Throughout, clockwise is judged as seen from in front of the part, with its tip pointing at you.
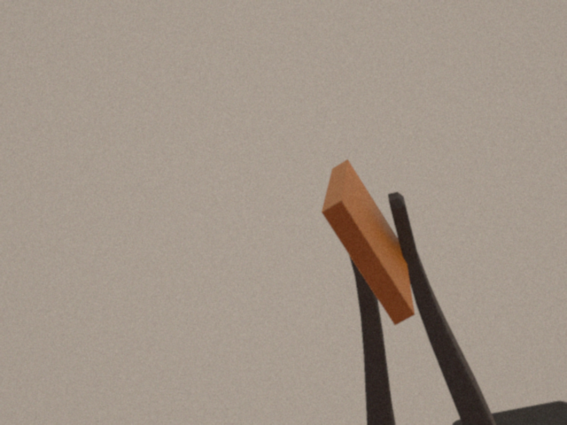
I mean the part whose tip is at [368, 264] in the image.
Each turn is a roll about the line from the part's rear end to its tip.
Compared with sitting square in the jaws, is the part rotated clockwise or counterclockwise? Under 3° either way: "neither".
counterclockwise
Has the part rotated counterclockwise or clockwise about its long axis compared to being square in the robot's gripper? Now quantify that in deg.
counterclockwise, 17.4°
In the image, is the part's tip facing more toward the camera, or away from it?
toward
